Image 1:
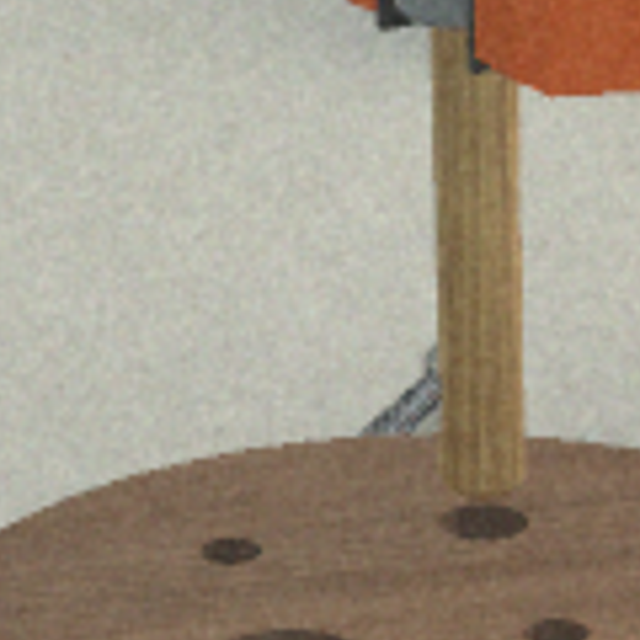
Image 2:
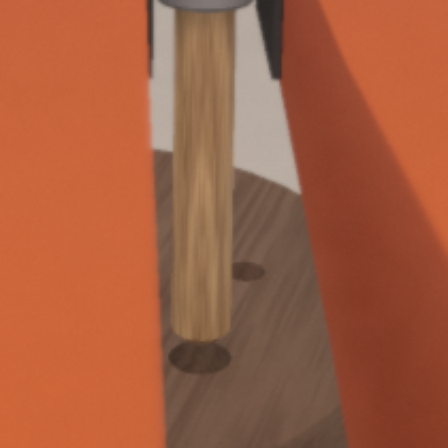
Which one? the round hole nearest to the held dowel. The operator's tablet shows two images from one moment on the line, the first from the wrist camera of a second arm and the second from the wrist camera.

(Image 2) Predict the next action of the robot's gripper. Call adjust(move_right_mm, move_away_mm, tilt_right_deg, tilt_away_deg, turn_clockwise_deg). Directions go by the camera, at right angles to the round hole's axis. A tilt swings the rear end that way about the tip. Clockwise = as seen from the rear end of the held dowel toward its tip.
adjust(-0.1, 0.0, 0, -2, 0)
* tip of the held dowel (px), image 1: (483,487)
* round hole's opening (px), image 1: (484,522)
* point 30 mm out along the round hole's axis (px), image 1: (485,81)
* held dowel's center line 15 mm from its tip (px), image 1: (478,272)
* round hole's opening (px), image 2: (199,357)
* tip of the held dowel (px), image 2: (201,333)
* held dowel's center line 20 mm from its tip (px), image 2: (203,131)
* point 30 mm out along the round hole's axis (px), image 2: (205,54)
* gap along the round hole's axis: 2.4 mm
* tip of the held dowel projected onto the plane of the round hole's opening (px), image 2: (200,357)
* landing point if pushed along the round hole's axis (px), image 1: (483,521)
